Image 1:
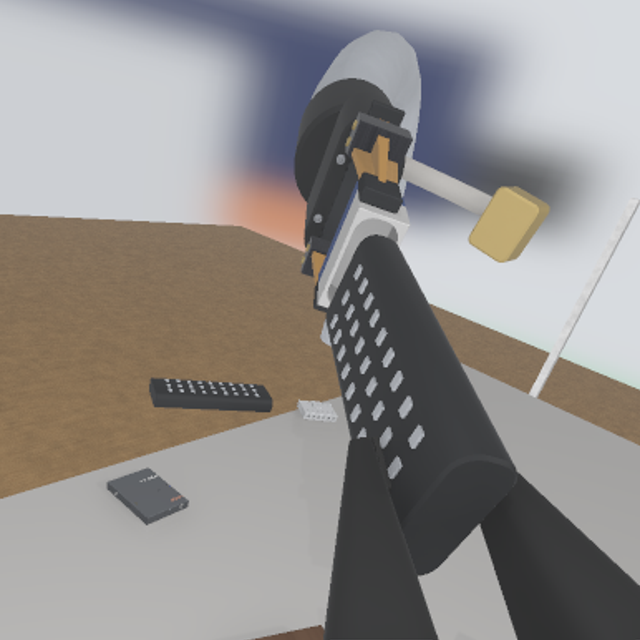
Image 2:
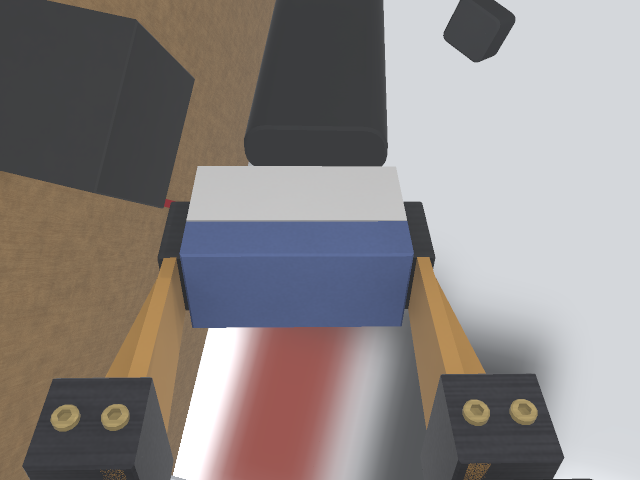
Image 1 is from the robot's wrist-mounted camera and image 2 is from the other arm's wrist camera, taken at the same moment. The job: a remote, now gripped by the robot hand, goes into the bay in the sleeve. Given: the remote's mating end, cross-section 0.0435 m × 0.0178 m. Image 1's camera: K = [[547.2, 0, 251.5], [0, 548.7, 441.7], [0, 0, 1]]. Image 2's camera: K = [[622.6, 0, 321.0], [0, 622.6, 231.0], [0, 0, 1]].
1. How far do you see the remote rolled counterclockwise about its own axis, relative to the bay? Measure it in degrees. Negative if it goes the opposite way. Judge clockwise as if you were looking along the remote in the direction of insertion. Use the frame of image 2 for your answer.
-3
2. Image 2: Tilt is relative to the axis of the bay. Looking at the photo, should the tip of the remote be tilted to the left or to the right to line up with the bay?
To the right.
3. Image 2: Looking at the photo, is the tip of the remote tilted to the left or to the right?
To the left.
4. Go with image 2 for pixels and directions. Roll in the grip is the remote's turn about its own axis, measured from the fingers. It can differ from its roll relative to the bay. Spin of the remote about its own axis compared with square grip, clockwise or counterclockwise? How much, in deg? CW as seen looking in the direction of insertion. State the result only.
19° clockwise
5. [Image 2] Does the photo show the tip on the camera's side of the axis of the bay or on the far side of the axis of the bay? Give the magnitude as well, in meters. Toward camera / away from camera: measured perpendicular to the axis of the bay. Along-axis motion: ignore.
0.0039 m to the far side
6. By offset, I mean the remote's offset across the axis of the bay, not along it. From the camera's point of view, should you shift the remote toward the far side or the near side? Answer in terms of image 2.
The near side
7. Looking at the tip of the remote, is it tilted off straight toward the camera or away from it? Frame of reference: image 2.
Away
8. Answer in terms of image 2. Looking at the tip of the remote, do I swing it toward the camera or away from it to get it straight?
Toward
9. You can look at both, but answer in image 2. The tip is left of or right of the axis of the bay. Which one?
Right
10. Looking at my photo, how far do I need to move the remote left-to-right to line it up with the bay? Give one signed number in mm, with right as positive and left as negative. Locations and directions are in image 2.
-5.3 mm
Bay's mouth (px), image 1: [360, 267]
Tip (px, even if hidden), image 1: [360, 285]
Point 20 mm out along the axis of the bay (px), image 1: [362, 288]
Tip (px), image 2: [315, 151]
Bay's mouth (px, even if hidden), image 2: [297, 202]
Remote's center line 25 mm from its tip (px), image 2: [320, 104]
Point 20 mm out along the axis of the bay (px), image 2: [297, 159]
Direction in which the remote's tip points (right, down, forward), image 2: [-0.05, 0.72, -0.69]
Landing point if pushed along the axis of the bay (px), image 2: [317, 213]
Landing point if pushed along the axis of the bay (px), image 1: [358, 254]
